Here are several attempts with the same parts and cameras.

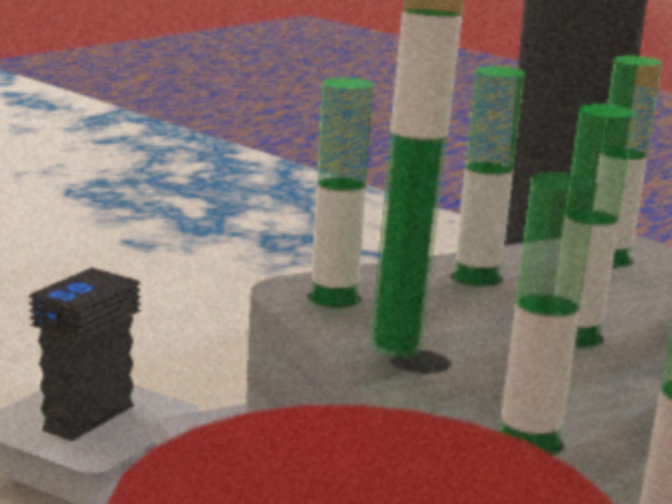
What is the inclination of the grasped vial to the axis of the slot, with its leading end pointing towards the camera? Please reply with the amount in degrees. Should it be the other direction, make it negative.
3
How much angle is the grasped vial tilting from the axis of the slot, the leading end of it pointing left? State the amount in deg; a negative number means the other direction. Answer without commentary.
1
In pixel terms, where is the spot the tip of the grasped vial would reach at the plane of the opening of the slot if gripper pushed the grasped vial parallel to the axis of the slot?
(394, 361)

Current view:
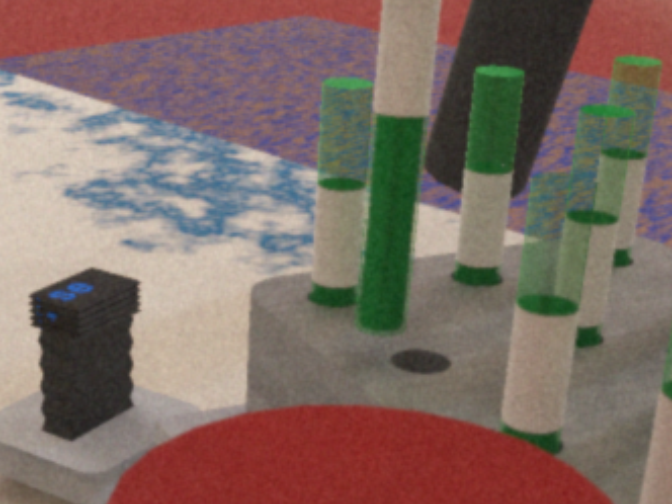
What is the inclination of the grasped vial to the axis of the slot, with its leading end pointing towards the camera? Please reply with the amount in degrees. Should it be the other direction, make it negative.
6
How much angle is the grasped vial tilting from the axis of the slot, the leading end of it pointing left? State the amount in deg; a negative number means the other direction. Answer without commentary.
1
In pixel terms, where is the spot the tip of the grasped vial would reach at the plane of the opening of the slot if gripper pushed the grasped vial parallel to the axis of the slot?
(378, 352)
